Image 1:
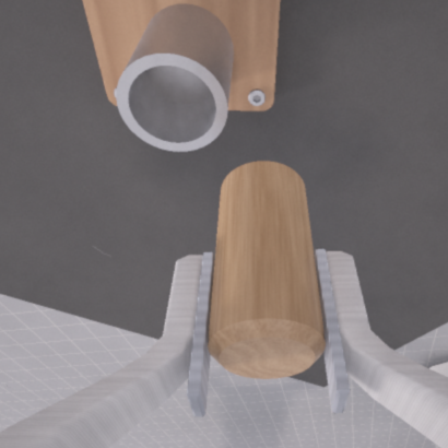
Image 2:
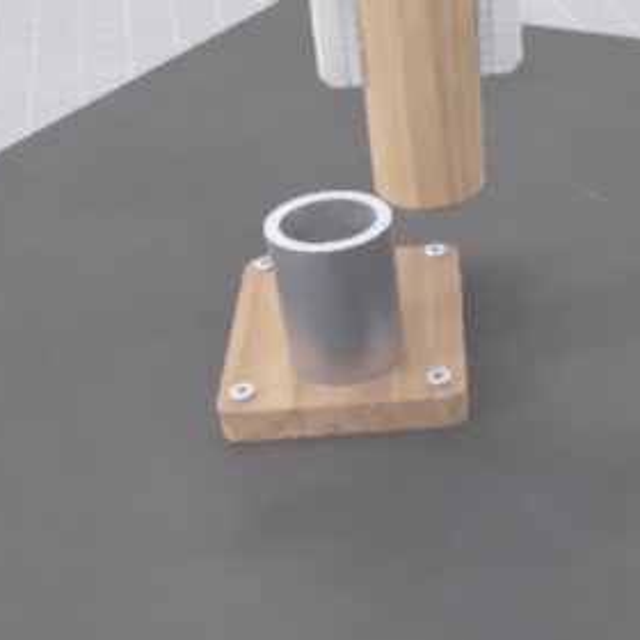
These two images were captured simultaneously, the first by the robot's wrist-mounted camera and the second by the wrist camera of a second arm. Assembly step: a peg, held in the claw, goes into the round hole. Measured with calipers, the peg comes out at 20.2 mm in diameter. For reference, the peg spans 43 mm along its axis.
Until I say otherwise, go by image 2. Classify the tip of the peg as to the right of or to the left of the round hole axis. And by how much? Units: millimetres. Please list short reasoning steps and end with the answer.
Tip at (430, 193), round hole at (327, 220)
Gap along the axis ≈ 11.0 mm
Pushed straight in, it lands at (435, 247)
Its miss has a component of 103.6 px to the right
Scale that way ≈ 5.07 px/mm
Offset = 103.6 / 5.07 = 20.4 mm
Answer: 20.4 mm right
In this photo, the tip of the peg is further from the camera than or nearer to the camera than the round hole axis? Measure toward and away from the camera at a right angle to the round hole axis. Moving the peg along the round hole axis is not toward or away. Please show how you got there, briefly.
Image 2: tip at (430, 193), round hole at (327, 220)
Image 1: tip at (263, 188), round hole at (172, 107)
Let g be the gap along the axis, d the offset away from image 2's camera, and s the offset to the right in image 2
s ≈ 20.4 mm
In image 2 it looks 2.4 mm out along the axis: 0.9 g + 0.43 d - 0.02 s = 2.4
In image 1 it looks 11.3 mm out along the axis: 0.54 g - 0.76 d - 0.36 s = 11.3
Solving: g = 11.1 mm, d = -16.7 mm
Answer: nearer
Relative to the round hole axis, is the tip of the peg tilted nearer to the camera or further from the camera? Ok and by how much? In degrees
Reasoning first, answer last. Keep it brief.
If it were straight, the peg would be seen about 65° from end-on
It's seen about 64° from end-on
Its rear end leans 65 - 64 = 1° nearer to the camera, so its tip points further from the camera
Answer: 1 deg further
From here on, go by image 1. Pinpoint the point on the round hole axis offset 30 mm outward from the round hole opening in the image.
(147, 193)
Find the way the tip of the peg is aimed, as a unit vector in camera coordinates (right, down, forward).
[-0.01, -0.71, 0.70]
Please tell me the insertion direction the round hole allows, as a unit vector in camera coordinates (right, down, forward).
[0.00, -0.70, 0.72]
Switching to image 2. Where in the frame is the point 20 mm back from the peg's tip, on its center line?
(422, 84)
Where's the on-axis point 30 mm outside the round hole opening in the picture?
(304, 68)
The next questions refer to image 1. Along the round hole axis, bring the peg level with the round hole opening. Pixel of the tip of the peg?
(262, 160)
